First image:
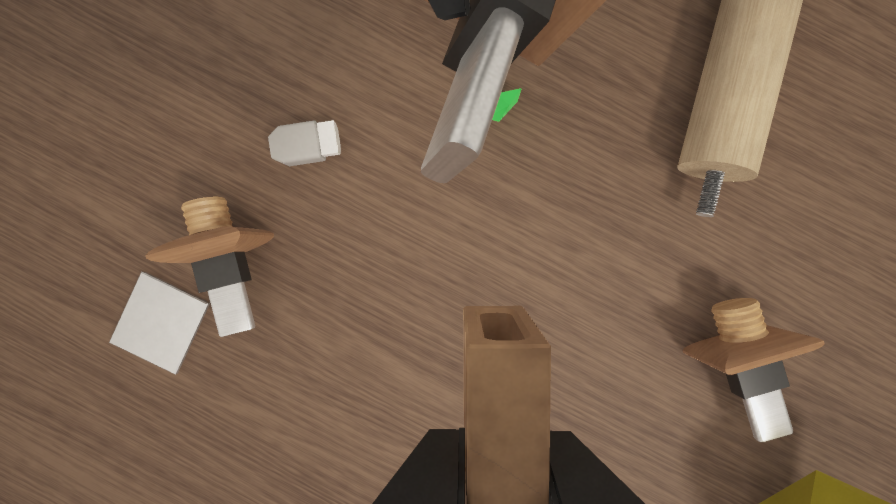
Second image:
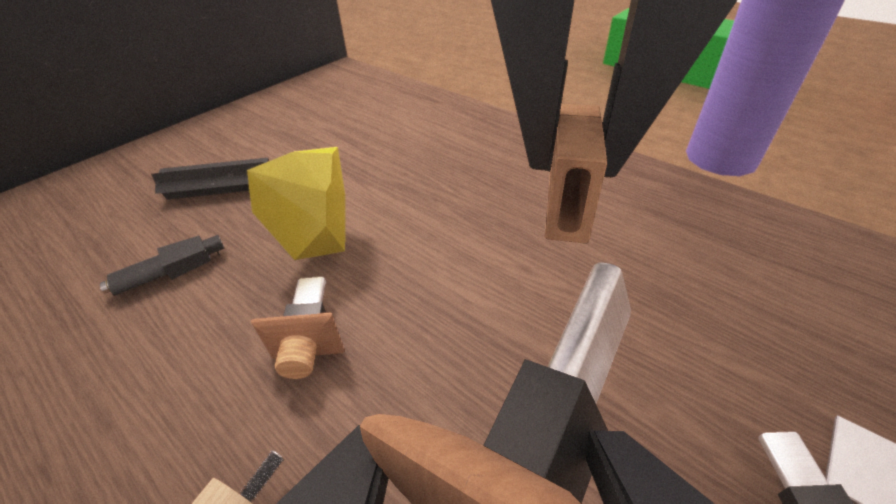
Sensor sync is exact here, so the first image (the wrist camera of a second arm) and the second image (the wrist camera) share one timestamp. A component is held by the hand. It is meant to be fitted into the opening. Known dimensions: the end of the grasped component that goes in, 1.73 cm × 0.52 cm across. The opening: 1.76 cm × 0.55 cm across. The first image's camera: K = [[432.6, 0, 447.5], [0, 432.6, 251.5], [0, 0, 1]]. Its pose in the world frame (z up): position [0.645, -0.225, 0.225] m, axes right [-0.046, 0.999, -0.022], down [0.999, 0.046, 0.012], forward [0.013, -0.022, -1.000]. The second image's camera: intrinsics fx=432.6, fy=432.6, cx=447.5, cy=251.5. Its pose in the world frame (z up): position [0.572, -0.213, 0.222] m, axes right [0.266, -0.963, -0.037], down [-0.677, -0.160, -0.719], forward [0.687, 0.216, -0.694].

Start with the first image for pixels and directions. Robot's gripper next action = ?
Swing the component's back end 17° left and 21° toward the camera, pivoting on its tip. Twist it 18° clockwise, as seen from its back end. Shift the component 8 mm right and 3 mm toward the camera. Then guide it straight in.
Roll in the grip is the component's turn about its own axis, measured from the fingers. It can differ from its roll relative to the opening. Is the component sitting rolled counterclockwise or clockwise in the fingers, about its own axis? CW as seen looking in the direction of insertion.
Counterclockwise
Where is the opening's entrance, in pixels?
[500, 321]
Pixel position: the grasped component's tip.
[446, 164]
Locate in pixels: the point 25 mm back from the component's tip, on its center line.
[492, 34]
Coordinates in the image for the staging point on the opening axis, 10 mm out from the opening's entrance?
[500, 256]
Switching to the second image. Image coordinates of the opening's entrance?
[573, 203]
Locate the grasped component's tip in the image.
[613, 288]
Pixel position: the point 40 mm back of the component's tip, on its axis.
[527, 496]
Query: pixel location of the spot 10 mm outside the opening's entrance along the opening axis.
[573, 228]
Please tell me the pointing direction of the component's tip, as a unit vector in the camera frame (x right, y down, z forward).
[0.49, -0.77, 0.41]
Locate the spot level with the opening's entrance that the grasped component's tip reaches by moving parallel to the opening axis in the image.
[606, 218]
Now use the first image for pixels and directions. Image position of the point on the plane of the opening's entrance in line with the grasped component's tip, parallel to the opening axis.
[448, 316]
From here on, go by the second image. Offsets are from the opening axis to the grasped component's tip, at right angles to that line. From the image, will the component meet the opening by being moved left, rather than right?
Yes
